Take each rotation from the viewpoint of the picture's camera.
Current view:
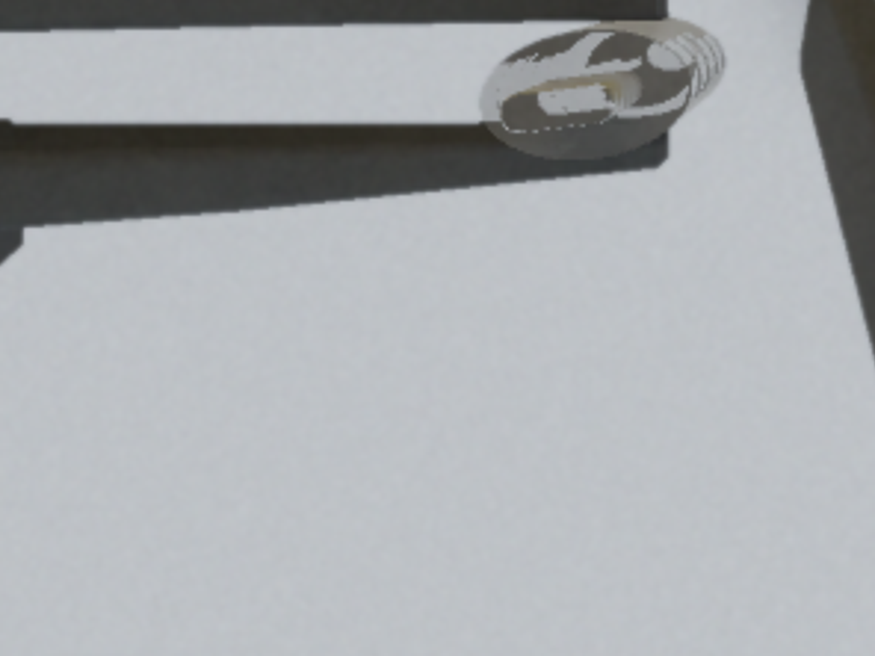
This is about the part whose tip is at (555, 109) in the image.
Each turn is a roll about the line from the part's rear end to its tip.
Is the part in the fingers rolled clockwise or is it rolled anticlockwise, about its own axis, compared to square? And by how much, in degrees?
8° anticlockwise

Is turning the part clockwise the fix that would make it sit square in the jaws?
yes
